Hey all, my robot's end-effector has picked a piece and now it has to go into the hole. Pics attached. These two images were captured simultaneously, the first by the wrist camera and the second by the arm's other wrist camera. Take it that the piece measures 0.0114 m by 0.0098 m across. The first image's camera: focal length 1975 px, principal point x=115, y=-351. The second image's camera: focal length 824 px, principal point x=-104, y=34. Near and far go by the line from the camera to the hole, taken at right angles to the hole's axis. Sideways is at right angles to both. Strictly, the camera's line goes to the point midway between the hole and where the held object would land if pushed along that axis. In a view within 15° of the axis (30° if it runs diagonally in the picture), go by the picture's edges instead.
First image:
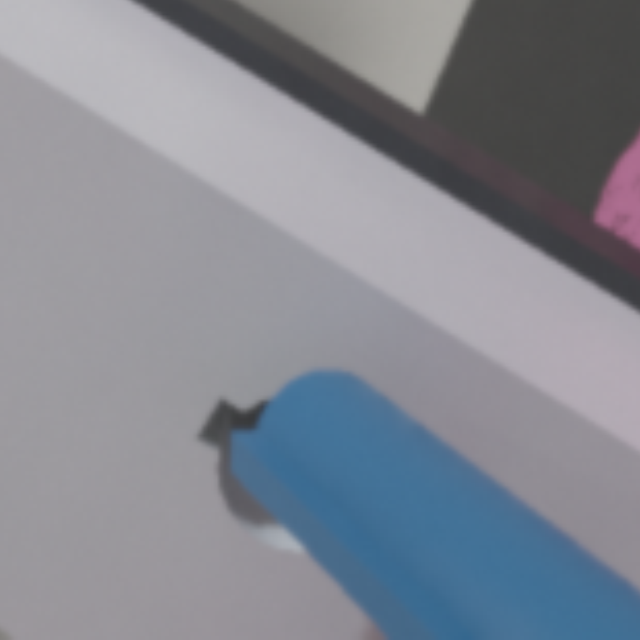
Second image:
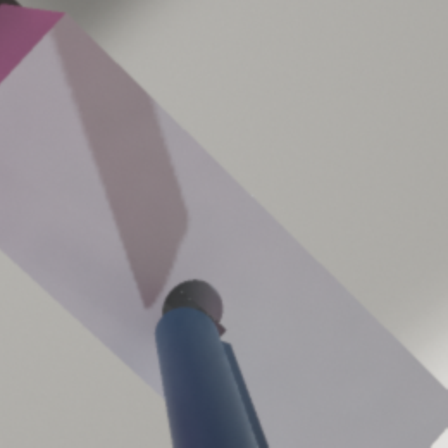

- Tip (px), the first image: x=324, y=444
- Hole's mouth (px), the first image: x=295, y=472
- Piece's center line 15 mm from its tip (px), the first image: x=415, y=525
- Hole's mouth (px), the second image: x=192, y=311
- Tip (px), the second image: x=186, y=337
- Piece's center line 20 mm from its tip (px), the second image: x=202, y=398
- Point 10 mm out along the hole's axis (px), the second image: x=224, y=337
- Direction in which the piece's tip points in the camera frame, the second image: [0.24, -0.06, 0.97]
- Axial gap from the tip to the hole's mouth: 3.4 mm
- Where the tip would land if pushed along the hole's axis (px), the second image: x=176, y=328
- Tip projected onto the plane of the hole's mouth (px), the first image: x=323, y=424
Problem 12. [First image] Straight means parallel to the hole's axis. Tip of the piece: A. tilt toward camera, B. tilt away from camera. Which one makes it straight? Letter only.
A
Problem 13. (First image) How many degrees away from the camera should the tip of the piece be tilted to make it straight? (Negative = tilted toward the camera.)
-4°
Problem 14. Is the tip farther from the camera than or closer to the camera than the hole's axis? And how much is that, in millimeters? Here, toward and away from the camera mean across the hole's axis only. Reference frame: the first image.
3.3 mm closer
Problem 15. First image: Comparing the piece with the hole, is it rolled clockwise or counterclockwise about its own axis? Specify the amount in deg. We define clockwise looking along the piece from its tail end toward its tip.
30° counterclockwise
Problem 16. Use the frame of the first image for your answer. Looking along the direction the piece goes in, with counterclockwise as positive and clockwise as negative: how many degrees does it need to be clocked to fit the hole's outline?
-30°
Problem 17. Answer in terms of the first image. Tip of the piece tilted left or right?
Left
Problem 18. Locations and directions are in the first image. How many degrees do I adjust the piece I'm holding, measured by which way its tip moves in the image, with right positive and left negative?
20°
